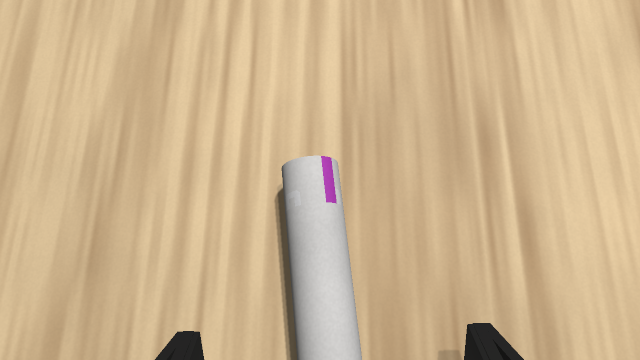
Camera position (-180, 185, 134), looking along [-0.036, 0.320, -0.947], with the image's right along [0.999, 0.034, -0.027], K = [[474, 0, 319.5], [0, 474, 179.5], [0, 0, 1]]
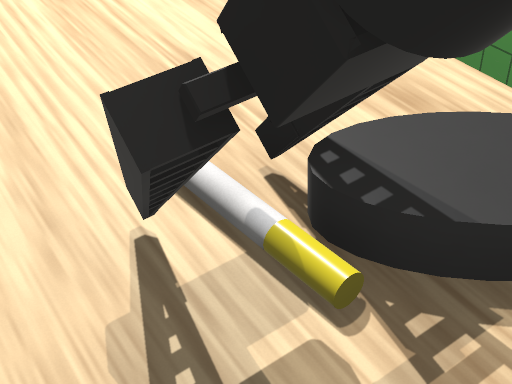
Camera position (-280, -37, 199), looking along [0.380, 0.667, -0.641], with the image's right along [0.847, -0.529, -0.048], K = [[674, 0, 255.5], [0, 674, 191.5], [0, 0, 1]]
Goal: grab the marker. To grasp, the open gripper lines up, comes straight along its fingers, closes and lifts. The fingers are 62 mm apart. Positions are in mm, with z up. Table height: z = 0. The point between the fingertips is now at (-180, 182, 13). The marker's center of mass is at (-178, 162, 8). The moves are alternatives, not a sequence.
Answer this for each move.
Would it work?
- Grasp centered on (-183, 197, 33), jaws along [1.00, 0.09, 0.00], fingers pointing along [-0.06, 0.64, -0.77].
No
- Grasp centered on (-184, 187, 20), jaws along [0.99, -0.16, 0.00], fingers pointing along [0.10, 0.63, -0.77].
No
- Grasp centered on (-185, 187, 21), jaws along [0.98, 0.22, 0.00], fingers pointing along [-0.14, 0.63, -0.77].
No
